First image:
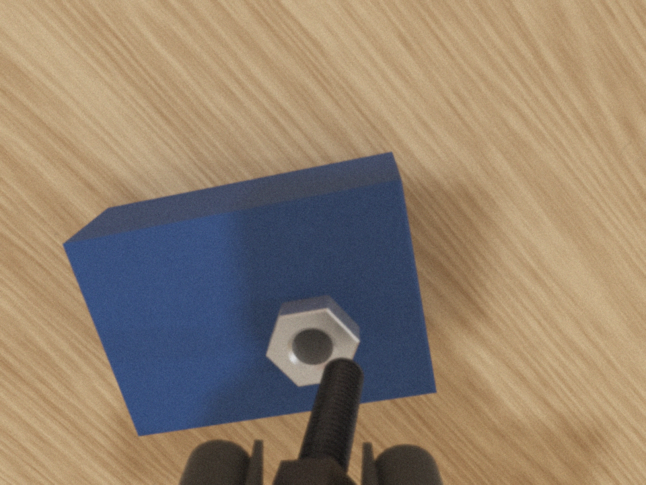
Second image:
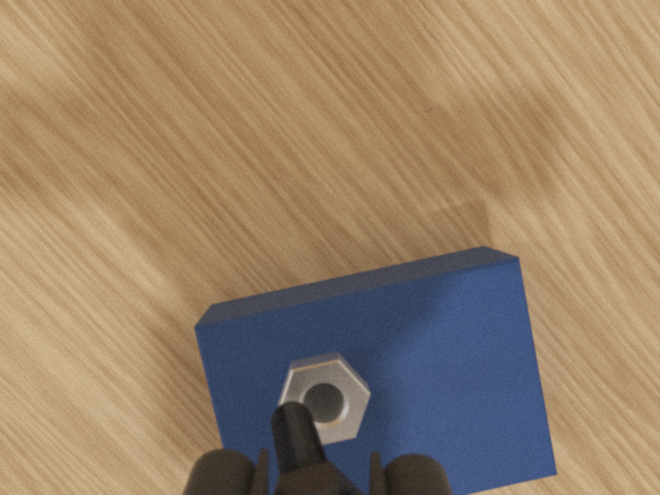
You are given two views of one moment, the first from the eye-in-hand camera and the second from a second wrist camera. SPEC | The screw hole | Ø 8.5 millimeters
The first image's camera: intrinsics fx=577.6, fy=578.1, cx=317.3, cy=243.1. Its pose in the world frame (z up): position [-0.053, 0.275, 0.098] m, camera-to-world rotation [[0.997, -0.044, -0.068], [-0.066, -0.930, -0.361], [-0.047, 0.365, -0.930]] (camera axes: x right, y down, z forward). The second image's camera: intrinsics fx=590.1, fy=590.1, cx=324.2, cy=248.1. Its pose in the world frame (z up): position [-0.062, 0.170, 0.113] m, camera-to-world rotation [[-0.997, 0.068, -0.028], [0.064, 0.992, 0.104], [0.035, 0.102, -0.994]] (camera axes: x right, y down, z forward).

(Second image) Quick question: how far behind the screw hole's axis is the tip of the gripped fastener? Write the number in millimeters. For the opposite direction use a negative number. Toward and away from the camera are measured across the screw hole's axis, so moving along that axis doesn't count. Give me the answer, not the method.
-0.3

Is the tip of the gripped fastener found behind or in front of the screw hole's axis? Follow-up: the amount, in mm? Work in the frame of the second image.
In front, 0.3 mm

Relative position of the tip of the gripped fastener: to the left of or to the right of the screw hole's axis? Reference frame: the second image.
Left

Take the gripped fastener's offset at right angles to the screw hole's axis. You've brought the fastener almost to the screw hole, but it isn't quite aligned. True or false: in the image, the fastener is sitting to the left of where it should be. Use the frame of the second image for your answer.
True

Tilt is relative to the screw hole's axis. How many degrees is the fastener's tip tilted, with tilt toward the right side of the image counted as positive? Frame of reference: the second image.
-7°

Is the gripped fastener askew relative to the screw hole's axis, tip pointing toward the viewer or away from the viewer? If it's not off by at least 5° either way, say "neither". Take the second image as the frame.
neither

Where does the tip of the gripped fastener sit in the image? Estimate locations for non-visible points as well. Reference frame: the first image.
[343, 374]

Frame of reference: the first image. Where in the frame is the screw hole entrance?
[312, 349]

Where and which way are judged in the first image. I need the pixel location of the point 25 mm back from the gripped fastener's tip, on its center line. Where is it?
[321, 468]

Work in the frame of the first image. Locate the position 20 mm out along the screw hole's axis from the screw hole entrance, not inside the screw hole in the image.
[305, 413]

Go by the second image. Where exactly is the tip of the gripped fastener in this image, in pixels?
[291, 420]

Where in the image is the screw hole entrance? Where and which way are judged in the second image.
[323, 404]

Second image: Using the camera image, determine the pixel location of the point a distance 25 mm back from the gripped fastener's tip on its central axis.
[309, 489]

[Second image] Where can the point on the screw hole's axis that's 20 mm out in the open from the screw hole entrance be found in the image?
[327, 448]

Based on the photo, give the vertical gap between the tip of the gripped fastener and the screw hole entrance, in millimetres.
8.2 mm

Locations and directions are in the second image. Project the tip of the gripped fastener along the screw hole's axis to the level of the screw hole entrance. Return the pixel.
[292, 404]

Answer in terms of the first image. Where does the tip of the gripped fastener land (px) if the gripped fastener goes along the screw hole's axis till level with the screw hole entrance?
[344, 351]
